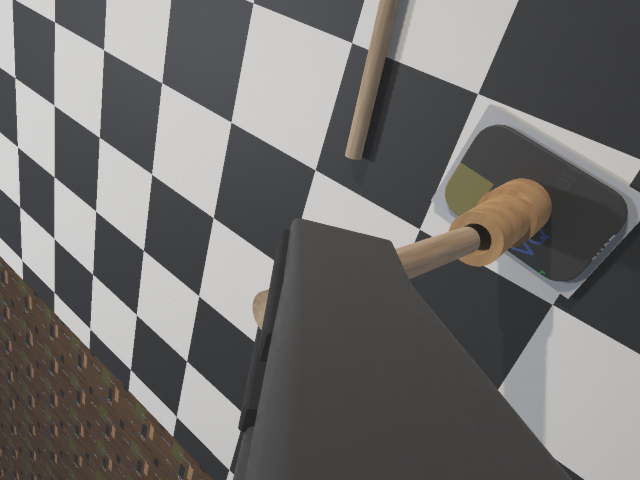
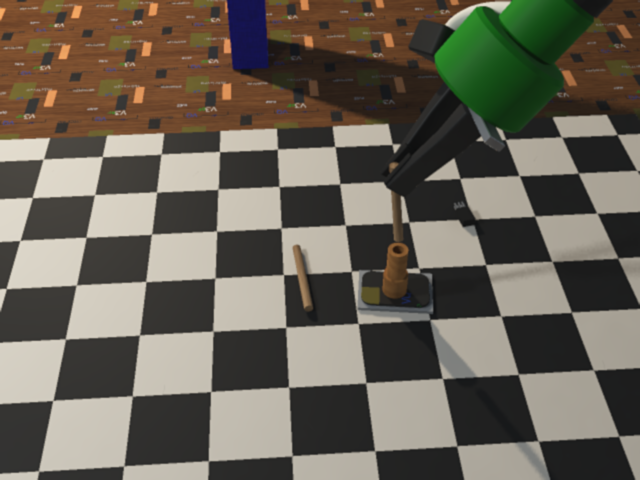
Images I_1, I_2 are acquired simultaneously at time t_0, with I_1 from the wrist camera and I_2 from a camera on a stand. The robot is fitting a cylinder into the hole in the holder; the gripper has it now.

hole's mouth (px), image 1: [474, 239]
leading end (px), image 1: [467, 240]
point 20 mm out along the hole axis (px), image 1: [446, 259]
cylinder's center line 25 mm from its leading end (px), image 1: [418, 257]
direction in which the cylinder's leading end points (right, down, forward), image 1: [0.66, -0.16, 0.74]
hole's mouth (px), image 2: [398, 249]
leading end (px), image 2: [398, 238]
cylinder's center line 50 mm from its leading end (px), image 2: [395, 188]
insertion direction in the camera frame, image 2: [0.00, 0.72, 0.70]
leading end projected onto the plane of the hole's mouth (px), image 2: [397, 247]
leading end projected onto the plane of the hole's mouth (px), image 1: [479, 231]
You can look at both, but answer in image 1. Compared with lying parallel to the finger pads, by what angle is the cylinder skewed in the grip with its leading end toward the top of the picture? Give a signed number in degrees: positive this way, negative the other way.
0
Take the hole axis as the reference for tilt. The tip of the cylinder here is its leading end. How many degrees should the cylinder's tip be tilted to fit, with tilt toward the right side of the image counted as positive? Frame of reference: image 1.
-5°
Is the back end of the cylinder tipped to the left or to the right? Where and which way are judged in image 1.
left
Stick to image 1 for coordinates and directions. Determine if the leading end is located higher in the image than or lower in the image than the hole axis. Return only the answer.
higher
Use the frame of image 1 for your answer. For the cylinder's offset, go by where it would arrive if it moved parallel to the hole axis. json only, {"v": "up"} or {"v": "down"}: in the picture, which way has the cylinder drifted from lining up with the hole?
{"v": "up"}
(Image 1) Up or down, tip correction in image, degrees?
Up 5°
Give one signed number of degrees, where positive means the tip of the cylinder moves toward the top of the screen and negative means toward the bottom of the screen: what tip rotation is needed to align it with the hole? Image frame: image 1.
5
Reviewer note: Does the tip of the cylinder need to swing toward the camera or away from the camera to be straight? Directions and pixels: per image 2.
The tip needs to swing 2° away from the camera.
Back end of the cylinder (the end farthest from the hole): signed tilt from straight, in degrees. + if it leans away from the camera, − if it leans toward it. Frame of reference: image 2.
2°
